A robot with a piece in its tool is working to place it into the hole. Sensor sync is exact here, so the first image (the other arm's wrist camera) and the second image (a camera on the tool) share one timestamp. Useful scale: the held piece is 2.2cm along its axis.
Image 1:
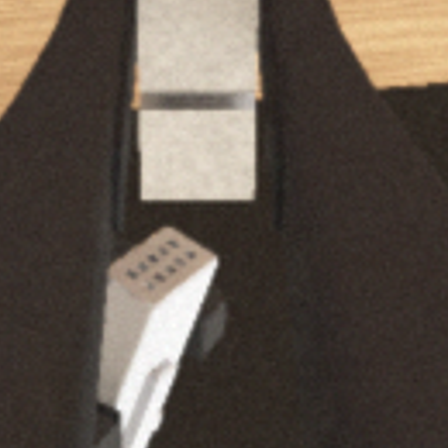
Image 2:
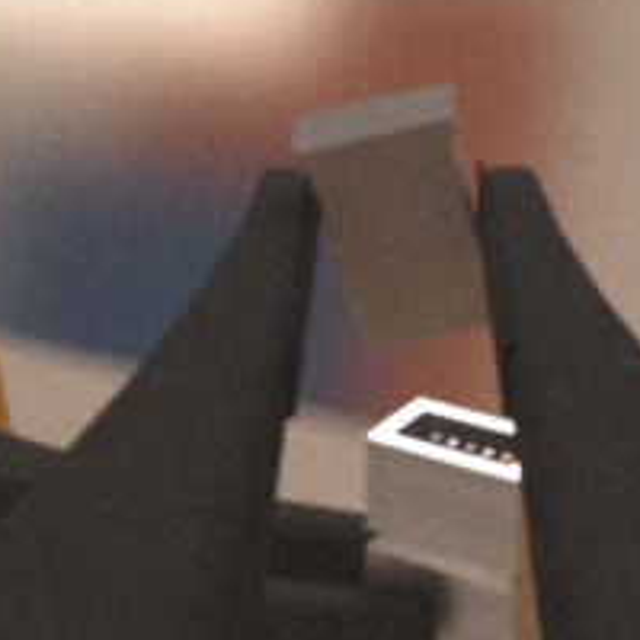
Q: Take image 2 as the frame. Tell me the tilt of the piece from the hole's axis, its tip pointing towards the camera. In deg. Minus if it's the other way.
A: -13
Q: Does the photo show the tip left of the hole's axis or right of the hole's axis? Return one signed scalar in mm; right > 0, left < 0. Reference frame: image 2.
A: -3.5
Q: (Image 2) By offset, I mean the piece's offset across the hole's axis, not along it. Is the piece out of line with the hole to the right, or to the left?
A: left
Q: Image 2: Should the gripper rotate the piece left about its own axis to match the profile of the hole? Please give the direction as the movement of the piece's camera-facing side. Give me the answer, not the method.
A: yes
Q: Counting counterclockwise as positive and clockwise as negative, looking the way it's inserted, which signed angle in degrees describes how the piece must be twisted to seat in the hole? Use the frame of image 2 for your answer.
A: -31°
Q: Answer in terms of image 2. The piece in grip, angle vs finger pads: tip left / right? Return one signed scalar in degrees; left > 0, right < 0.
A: -14
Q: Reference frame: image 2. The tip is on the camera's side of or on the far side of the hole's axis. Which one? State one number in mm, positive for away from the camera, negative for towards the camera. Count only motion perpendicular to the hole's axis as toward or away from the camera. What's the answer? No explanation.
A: -2.0
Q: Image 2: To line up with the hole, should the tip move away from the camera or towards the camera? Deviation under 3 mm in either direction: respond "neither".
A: neither
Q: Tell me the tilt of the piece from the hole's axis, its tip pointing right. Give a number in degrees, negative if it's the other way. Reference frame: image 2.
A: 14
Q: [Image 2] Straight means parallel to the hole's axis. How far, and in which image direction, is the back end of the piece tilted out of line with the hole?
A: 14° to the left
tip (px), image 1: [161, 264]
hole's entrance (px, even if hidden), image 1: [197, 143]
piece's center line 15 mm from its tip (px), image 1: [115, 384]
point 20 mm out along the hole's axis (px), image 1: [197, 304]
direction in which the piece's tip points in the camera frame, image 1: [0.32, -0.86, -0.40]
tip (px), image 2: [431, 320]
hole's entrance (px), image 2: [465, 437]
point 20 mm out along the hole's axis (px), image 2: [470, 243]
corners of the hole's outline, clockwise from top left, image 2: [387, 434], [424, 408], [544, 440], [510, 468]
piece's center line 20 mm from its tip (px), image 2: [379, 140]
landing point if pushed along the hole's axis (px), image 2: [429, 445]
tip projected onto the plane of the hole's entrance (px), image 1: [160, 157]
